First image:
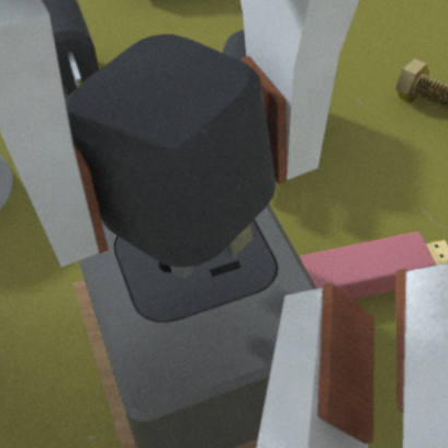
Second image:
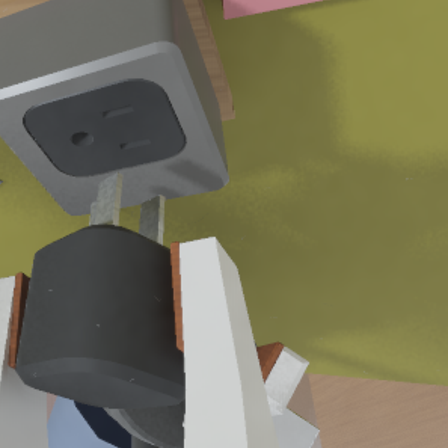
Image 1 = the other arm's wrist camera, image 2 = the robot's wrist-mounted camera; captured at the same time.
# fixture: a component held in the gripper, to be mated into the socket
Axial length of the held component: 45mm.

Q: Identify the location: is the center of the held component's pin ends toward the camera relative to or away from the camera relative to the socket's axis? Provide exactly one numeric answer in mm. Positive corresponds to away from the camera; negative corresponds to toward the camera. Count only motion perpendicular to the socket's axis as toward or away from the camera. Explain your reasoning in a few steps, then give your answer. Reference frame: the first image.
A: The first image: leading end at [202, 250], socket at [194, 255]
The second image: leading end at [117, 195], socket at [105, 133]
Let g be the gap along the axis, d the offset away from the first image's camera, and s the offset to the right in the first image
s ≈ 1.8 mm
In the first image it looks 0.7 mm out along the axis: 0.64 g + 0.77 d - 0.01 s = 0.7
In the second image it looks 14.6 mm out along the axis: 0.79 g - 0.61 d - 0.08 s = 14.6
Solving: g = 11.8 mm, d = -8.9 mm
Final answer: -8.9
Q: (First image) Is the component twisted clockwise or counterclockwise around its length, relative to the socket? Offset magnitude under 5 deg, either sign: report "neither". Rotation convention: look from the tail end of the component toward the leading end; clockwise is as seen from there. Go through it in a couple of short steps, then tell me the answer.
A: Across its leading end, its midline runs from [176, 277] to [227, 225]
Matched to the socket, that would run from [165, 264] to [238, 236]
So it's rolled about 29° counterclockwise
Final answer: counterclockwise
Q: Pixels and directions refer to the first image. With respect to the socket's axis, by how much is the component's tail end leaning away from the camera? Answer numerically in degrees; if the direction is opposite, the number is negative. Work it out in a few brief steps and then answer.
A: If it were straight, the component would be seen about 40° from end-on
It's seen about 39° from end-on
Its tail end leans 40 - 39 = 1° toward the camera, so its leading end points away from the camera
Final answer: -1
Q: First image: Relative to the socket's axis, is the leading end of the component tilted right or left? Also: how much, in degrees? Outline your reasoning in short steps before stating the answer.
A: Leading end at [202, 250]
30 mm back along its center line: [175, 150]
If it were straight, that would be at [190, 146]
The difference has a component of 15.3 px left
At about 5.49 px/mm, that's 15.3 / 5.49 = 2.8 mm
Its tail end leans asin(2.8 / 30) = 5° that way, so its leading end points right
Final answer: right, 5 deg
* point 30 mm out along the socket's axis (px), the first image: [182, 160]
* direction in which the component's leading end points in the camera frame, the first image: [0.10, 0.67, 0.73]
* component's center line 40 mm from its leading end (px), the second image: [101, 367]
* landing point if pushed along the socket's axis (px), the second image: [117, 155]
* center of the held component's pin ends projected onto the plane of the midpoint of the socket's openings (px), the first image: [206, 285]
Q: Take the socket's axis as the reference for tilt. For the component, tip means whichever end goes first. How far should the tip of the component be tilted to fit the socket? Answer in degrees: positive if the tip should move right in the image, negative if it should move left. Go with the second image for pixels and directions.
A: -5°
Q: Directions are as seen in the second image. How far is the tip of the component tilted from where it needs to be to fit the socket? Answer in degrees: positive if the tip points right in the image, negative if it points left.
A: +5°
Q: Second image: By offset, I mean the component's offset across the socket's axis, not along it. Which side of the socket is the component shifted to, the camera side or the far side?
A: The far side, 8.6 mm.
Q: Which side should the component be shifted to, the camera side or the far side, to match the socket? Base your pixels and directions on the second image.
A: The camera side, 8.6 mm.
